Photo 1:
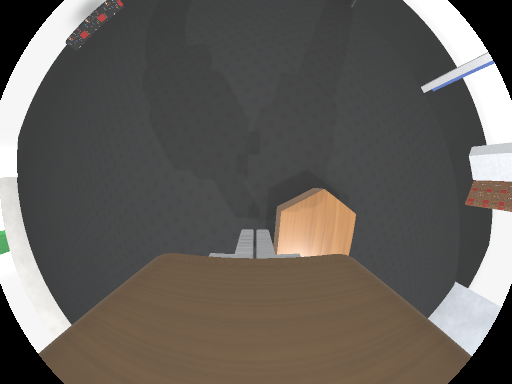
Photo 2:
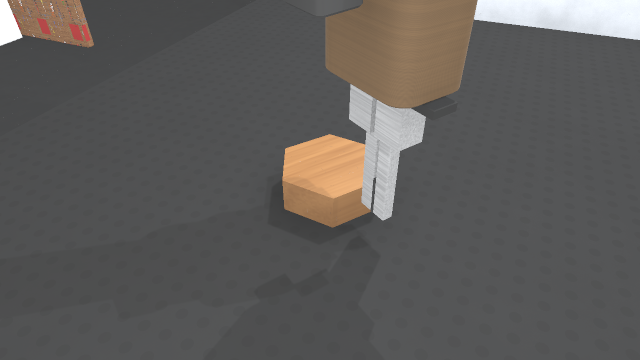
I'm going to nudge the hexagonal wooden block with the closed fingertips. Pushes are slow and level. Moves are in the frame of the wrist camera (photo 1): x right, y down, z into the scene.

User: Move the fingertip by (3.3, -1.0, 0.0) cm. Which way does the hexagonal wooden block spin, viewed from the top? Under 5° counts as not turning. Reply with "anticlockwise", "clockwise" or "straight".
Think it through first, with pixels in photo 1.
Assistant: The push goes from (255, 233) to (291, 223).
In photo 1, it goes mostly right.
The center of mass is at (313, 232).
The push's line passes above the center of mass.
Pushing right, above the center of mass, turns it clockwise.
Answer: clockwise

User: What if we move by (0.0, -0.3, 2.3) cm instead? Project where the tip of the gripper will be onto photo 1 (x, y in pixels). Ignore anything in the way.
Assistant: (255, 225)

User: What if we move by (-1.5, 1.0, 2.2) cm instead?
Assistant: (240, 237)
